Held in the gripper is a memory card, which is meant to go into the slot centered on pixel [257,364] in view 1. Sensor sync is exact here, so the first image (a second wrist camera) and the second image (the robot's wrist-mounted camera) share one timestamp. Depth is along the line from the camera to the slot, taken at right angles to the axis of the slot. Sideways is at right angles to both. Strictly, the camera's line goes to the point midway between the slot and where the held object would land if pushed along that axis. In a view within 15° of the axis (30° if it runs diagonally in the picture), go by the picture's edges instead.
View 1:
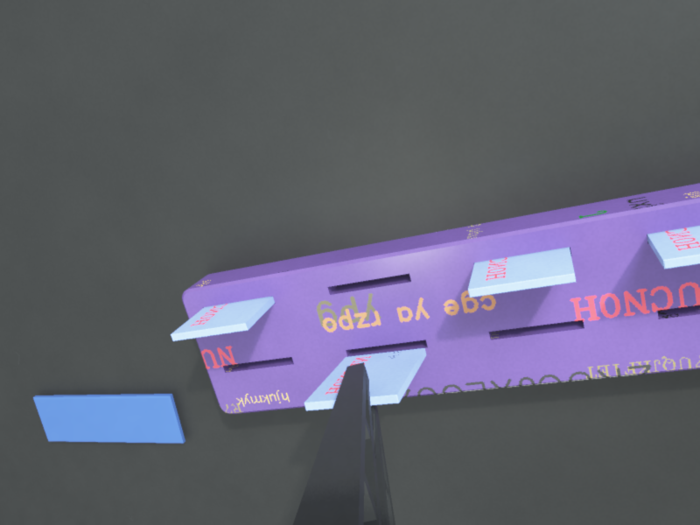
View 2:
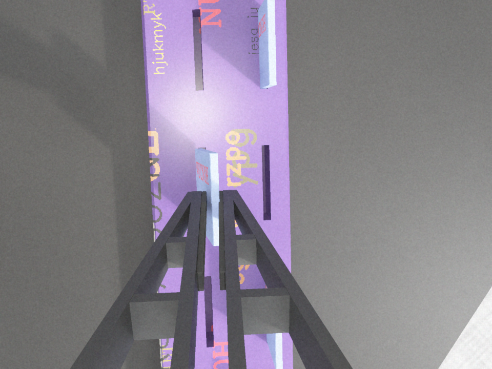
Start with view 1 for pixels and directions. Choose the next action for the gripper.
Swing the memory card's rear end 5.9 degrees right and 3.7 degrees away from the camera, pivoting on its leading end. Move the memory card 30 mm left and 29 mm away from the camera. Then slide it straight in.
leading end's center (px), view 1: (385, 355)
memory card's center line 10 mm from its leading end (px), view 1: (375, 368)
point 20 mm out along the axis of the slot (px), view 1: (229, 398)
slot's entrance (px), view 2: (197, 50)
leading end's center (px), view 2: (199, 186)
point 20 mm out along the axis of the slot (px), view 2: (198, 41)
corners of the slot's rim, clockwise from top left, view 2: (192, 9), (200, 9), (203, 90), (195, 90)
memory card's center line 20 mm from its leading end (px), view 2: (208, 194)
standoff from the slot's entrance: 2 mm
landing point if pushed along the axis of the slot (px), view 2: (199, 185)
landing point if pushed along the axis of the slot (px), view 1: (386, 352)
